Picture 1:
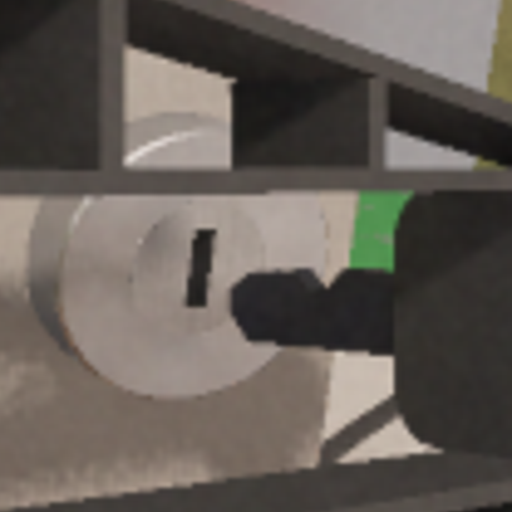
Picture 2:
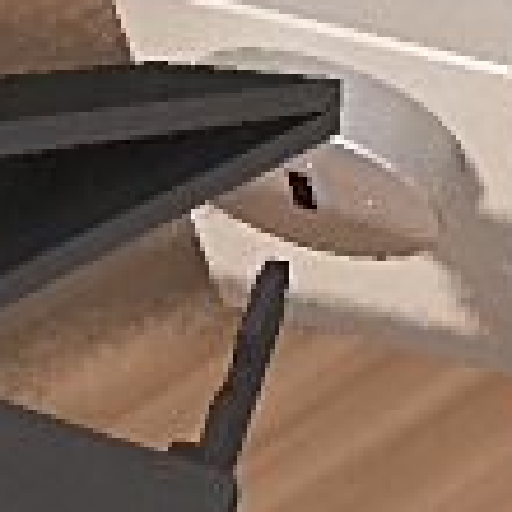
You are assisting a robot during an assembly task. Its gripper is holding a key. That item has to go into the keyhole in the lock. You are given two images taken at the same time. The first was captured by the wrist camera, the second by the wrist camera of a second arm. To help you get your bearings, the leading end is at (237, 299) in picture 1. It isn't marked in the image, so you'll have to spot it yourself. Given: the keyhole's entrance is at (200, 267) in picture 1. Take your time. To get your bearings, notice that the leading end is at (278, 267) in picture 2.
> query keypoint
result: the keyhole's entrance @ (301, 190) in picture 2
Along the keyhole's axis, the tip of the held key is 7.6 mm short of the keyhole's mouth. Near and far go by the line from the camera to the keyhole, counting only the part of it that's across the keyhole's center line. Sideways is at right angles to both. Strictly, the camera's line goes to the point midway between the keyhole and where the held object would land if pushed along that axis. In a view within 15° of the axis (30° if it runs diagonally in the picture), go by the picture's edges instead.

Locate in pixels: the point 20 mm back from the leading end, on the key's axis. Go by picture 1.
(370, 310)

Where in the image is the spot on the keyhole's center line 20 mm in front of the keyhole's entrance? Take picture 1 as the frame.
(301, 332)

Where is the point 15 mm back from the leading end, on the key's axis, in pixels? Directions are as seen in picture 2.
(235, 398)

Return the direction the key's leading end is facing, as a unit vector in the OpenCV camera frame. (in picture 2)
[0.16, -0.66, 0.74]

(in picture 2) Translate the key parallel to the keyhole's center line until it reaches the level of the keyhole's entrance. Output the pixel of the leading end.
(305, 195)

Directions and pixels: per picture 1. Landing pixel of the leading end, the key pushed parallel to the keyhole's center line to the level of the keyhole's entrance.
(201, 275)

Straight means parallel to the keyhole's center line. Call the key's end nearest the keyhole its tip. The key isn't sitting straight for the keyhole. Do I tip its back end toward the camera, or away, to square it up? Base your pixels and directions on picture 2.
Away

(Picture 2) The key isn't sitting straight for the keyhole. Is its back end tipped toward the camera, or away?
Toward

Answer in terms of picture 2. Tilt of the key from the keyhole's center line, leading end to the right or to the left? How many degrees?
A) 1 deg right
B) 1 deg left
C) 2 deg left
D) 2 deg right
C
